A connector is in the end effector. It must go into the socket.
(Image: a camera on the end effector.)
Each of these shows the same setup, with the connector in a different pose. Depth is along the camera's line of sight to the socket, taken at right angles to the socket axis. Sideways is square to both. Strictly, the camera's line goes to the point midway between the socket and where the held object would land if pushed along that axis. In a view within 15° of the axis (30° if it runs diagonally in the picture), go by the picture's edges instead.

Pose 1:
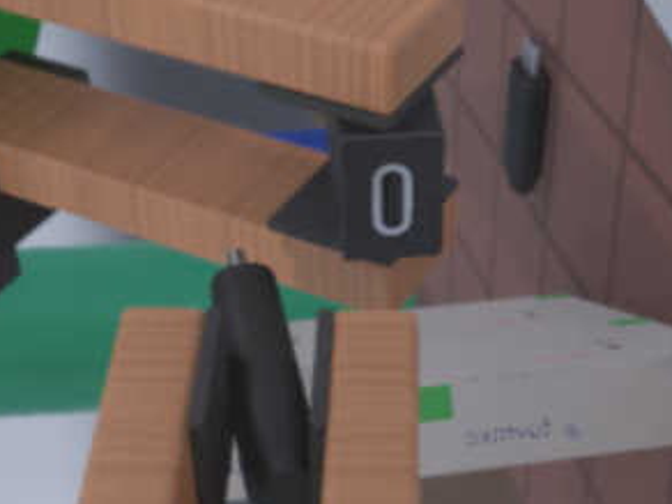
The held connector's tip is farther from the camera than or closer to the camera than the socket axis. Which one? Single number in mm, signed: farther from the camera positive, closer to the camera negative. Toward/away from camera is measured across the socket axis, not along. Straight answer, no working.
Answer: 8
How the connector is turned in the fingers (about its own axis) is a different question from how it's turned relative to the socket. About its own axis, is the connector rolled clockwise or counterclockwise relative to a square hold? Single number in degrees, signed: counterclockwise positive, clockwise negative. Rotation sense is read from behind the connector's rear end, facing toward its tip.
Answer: 0.0
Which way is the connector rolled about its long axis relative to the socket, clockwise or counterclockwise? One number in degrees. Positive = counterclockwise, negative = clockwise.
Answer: -0.6

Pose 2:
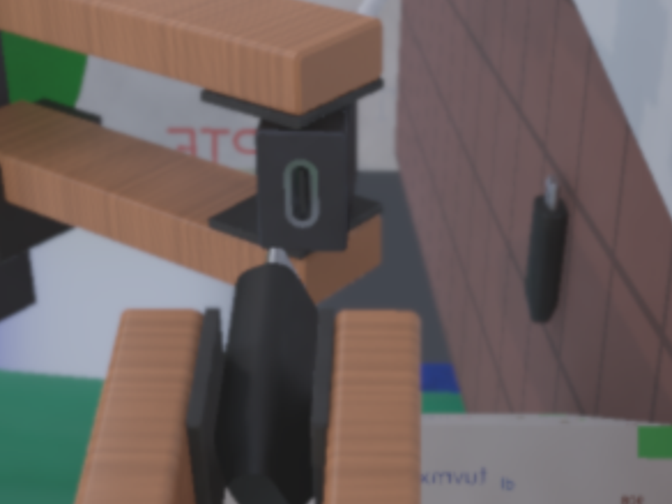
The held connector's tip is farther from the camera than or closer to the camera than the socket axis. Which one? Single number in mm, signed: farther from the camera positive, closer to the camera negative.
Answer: -2
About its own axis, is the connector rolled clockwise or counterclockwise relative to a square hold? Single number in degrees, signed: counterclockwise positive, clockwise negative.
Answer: 24.3
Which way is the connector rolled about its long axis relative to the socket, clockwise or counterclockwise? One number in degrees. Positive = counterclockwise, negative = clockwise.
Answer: 24.3

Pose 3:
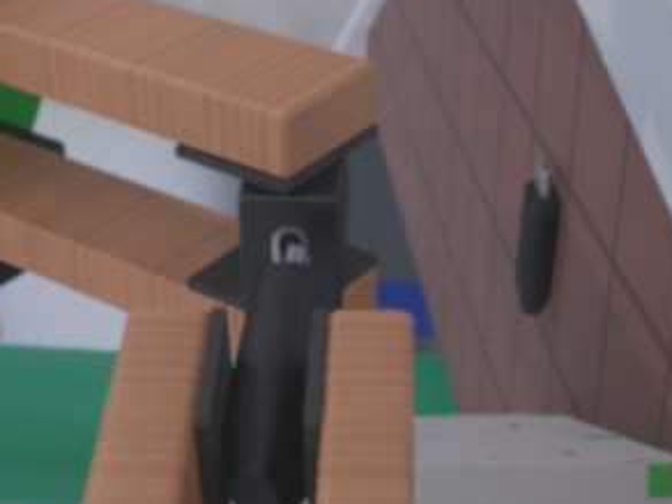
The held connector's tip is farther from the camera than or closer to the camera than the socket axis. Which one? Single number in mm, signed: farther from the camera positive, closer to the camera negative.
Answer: -2
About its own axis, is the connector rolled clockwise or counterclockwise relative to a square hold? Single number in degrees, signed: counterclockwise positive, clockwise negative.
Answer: 10.2
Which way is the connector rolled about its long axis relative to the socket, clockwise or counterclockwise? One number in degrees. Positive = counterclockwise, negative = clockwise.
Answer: 9.9

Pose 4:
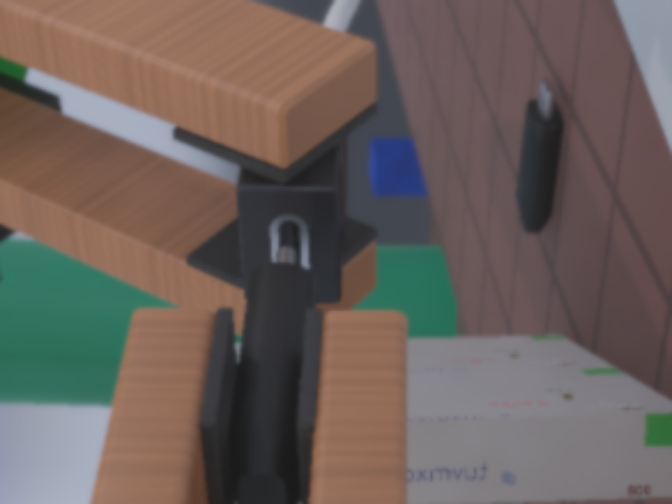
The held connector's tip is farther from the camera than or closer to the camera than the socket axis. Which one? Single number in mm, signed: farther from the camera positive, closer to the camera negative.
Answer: 0
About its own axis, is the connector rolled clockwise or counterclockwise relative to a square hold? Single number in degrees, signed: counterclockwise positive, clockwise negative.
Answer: 0.0
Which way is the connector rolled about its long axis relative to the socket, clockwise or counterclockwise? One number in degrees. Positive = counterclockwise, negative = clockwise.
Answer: 0.0

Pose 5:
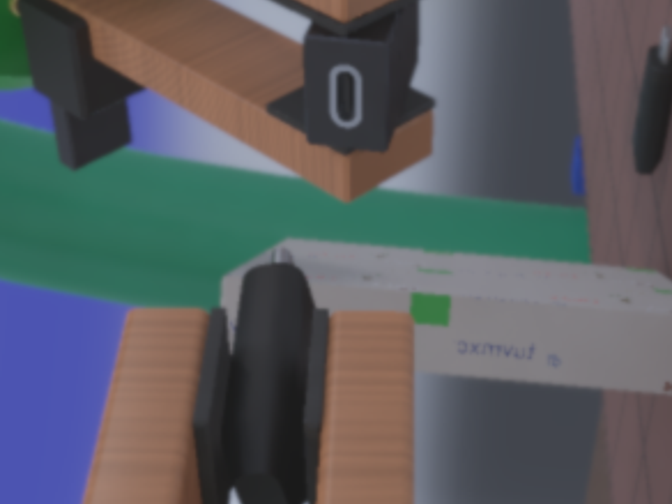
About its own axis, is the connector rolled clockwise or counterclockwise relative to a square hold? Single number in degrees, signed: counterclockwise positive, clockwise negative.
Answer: 12.9
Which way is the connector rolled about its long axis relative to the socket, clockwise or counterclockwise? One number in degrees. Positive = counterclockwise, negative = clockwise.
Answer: 12.9
